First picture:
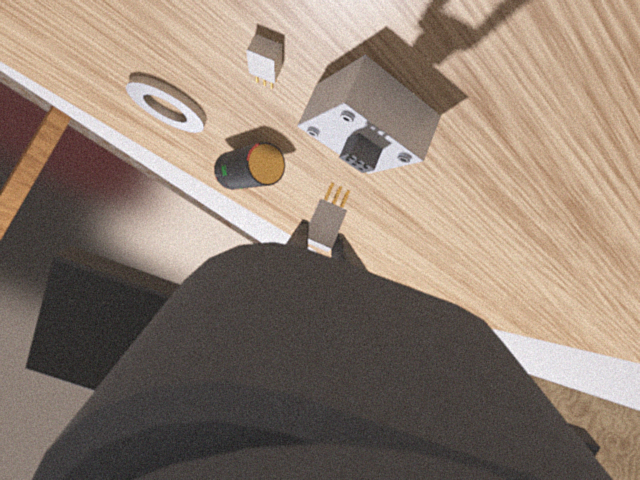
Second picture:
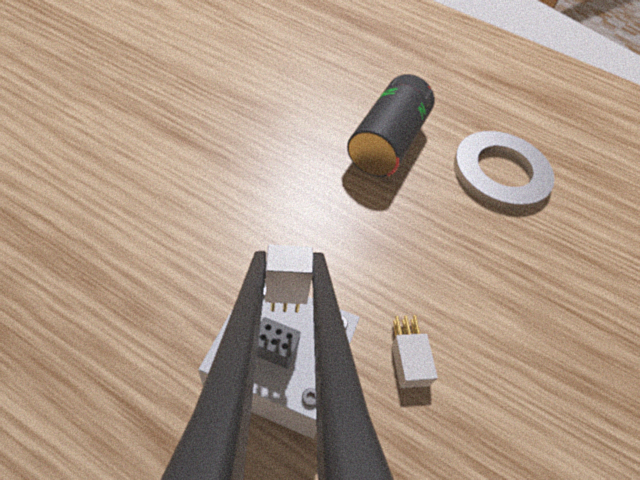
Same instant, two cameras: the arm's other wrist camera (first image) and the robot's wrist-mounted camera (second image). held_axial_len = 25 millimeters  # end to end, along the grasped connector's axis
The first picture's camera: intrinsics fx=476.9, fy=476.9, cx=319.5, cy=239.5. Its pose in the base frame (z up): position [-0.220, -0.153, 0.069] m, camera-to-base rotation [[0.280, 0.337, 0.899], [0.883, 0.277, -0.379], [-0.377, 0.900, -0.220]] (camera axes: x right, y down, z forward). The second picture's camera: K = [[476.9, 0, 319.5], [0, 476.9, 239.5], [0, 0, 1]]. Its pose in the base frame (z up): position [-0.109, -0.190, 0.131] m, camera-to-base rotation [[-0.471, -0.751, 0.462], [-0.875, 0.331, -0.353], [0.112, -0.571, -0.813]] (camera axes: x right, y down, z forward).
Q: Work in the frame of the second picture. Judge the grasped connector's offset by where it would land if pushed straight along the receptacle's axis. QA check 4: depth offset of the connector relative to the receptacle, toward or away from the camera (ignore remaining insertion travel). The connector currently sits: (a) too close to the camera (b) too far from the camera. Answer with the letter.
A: b
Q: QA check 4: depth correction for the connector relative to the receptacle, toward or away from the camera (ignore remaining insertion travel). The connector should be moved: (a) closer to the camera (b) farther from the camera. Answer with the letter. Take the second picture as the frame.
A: a
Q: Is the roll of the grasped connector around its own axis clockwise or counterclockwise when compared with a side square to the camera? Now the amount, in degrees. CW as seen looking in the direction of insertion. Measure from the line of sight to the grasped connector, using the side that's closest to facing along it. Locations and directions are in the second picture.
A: 4 degrees counterclockwise
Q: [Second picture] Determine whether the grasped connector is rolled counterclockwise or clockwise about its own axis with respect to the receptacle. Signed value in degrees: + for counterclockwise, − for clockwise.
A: +22
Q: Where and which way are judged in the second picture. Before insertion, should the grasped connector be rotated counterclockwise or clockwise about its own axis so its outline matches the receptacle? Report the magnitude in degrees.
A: 22 degrees clockwise
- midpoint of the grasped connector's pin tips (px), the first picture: (340, 187)
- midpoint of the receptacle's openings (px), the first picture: (356, 163)
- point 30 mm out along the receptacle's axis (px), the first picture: (328, 232)
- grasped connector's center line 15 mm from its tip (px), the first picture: (326, 221)
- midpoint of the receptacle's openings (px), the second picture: (276, 336)
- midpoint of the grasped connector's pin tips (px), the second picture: (284, 304)
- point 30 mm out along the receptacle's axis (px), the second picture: (280, 288)
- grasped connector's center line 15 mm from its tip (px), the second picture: (287, 279)
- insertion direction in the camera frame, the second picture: [-0.11, 0.57, 0.81]
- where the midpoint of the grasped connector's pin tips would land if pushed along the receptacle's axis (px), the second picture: (283, 319)
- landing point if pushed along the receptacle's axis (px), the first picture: (349, 166)
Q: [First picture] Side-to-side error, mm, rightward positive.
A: -2 mm
